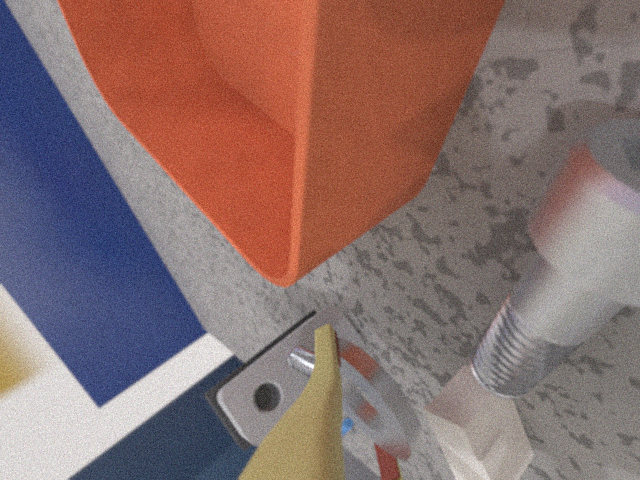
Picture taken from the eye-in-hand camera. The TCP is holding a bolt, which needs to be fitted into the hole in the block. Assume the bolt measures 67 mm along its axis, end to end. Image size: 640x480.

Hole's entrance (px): (268,396)
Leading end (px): (297,356)
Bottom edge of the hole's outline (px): (267,411)
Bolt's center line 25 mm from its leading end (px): (329,374)
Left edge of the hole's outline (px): (254,396)
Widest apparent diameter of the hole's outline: 29 px
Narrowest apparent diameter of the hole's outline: 26 px
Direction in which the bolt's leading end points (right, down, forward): [-0.50, 0.00, 0.86]
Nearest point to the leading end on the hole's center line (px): (270,396)
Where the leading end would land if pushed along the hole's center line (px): (295,357)

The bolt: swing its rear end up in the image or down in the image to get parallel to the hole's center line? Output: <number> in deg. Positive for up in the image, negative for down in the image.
20

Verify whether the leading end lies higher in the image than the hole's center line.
Yes

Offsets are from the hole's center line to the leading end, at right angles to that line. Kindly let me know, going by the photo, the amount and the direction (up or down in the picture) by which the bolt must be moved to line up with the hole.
Down, 15.7 mm

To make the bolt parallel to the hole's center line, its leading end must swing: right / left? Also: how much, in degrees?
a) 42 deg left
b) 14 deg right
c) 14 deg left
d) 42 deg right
b

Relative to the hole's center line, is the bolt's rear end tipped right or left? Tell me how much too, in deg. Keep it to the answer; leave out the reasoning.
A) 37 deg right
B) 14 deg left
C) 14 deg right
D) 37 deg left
C
